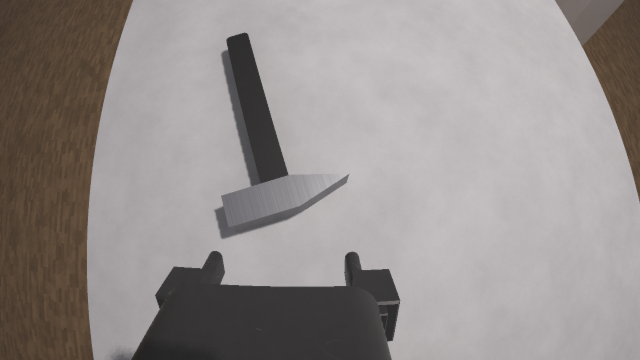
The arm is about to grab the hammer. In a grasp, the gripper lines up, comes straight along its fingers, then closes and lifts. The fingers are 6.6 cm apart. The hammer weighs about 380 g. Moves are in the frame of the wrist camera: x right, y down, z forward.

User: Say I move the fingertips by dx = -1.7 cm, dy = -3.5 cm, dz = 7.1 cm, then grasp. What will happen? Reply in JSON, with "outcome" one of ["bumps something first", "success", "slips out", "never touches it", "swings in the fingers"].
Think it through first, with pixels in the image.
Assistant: Open fingertips: (228, 194) and (314, 193)
Their height above the table: 1.4 cm
Way in: a finger hits the hammer at (223, 203).
Answer: {"outcome": "bumps something first"}

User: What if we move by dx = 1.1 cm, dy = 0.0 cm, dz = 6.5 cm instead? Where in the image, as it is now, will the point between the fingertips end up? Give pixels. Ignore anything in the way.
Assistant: (308, 242)

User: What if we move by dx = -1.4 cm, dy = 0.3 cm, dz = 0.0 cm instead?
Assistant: (257, 269)

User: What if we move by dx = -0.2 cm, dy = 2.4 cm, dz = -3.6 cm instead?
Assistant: (272, 335)

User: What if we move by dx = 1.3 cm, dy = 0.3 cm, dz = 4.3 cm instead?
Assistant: (309, 253)

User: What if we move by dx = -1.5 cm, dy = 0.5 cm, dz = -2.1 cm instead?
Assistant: (247, 286)

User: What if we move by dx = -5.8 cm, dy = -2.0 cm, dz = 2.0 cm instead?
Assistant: (194, 221)

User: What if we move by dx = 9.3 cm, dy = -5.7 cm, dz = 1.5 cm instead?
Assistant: (442, 160)

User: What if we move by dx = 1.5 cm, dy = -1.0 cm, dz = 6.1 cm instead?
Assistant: (313, 230)
